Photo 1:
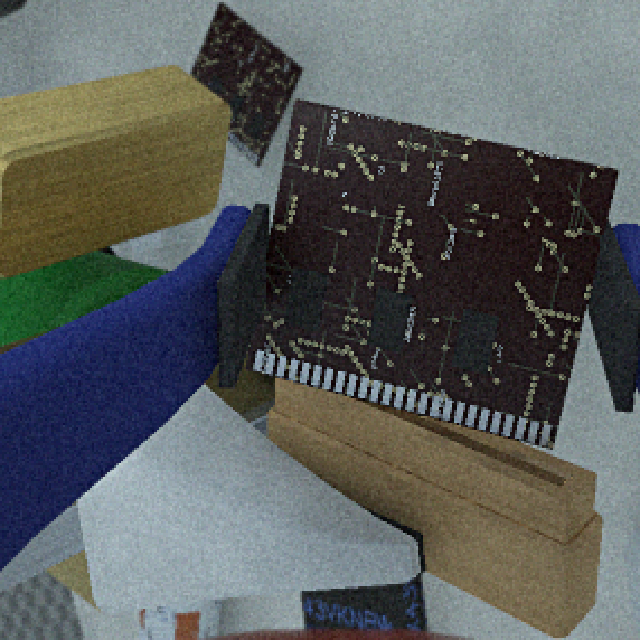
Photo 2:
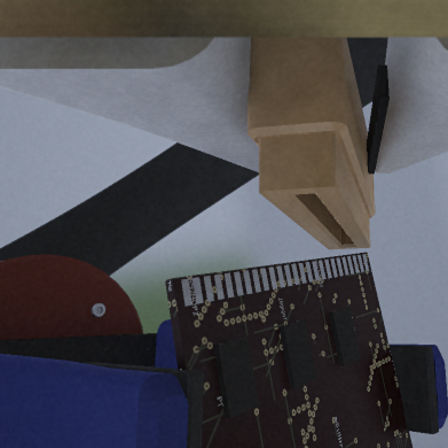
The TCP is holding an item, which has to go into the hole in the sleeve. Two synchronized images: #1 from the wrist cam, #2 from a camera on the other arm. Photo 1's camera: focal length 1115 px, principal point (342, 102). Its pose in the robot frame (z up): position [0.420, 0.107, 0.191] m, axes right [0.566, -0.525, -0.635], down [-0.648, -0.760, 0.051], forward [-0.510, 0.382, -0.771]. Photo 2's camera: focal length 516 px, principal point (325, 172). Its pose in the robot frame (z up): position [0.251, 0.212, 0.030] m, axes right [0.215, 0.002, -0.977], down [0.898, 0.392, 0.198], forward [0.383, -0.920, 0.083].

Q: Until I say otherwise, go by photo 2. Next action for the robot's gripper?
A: Swing the item's back end 11 degrees left and 3 degrees toward the camera, pivoting on its leading end. Turn it 28 degrees clockwise, as seen from its back end. Shift the item 8 mm right and 1 mm toward the camera. Then guide it straight in.

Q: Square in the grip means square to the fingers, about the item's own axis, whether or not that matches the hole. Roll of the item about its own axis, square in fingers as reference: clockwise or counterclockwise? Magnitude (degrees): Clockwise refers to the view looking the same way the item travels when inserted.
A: clockwise, 6 degrees
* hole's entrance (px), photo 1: (424, 420)
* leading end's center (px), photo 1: (396, 407)
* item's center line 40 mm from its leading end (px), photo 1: (445, 173)
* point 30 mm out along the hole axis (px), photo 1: (430, 257)
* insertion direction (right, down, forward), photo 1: [-0.02, 0.97, 0.26]
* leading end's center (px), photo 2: (289, 262)
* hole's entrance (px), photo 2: (331, 228)
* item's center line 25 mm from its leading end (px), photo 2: (318, 412)
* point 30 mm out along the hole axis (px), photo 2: (336, 411)
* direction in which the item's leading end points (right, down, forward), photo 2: [-0.21, -0.95, 0.22]
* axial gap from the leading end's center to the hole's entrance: 6 mm
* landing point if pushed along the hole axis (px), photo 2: (288, 230)
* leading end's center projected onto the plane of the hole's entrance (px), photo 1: (395, 438)
